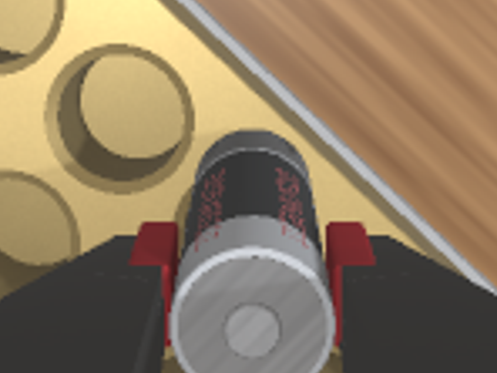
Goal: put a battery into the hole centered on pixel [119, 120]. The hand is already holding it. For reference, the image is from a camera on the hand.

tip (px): (252, 185)
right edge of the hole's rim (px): (183, 120)
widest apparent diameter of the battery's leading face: 115 px
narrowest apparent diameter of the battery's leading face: 111 px
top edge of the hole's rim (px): (117, 55)
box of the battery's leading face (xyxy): [194, 128, 309, 240]
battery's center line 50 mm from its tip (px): (252, 285)
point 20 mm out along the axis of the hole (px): (103, 136)
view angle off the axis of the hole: 10°
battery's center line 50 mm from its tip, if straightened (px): (246, 254)
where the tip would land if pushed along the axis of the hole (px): (252, 182)

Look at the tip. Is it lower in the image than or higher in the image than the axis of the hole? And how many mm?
lower, 10.0 mm

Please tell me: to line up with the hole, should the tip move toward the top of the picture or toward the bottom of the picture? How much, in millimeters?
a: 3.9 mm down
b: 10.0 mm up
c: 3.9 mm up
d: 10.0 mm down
b

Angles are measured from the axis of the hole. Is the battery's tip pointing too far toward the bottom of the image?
No

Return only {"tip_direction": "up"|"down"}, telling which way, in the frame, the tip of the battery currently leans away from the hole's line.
{"tip_direction": "up"}

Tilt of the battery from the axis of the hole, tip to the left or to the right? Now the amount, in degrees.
left, 1°

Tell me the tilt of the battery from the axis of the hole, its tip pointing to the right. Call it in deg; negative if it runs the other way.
-1
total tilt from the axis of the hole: 4°
